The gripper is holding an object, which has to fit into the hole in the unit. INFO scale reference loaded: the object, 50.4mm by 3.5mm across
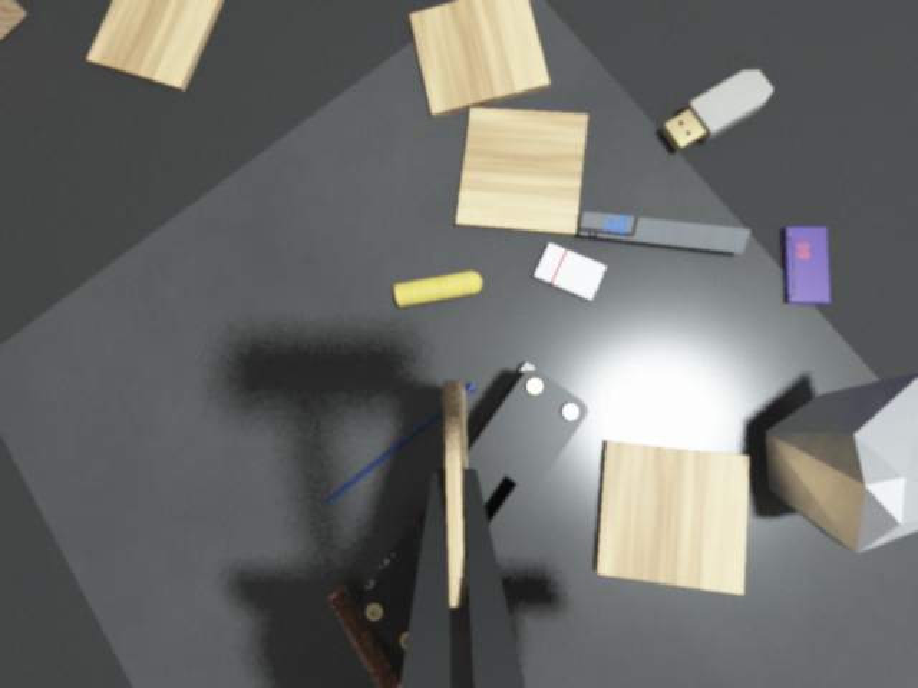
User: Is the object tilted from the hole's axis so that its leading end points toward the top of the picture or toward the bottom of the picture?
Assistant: Down

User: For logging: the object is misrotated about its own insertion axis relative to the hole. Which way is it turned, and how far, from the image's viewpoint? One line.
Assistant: counterclockwise 38 degrees

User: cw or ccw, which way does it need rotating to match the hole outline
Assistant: cw

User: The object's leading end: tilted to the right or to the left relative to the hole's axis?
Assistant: Left

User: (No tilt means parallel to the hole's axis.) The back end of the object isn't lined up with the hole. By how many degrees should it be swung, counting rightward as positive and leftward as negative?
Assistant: -3°

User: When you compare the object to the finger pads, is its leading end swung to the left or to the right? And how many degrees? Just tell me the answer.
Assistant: Right, 3 degrees

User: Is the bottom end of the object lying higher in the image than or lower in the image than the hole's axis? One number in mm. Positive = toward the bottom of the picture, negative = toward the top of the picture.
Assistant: -26.7

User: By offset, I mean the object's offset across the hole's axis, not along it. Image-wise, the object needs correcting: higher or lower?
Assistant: Lower

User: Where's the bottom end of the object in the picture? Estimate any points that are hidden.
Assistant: (462, 463)

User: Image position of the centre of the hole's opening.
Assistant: (467, 541)

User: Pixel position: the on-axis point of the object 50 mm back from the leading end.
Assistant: (454, 487)

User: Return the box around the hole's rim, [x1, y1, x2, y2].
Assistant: [417, 475, 517, 609]

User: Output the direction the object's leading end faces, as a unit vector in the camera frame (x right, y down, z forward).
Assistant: [0.05, 0.14, 0.99]

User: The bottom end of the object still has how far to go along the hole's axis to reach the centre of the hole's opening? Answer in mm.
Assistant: 3.0 mm

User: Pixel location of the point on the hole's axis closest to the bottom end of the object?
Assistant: (466, 544)
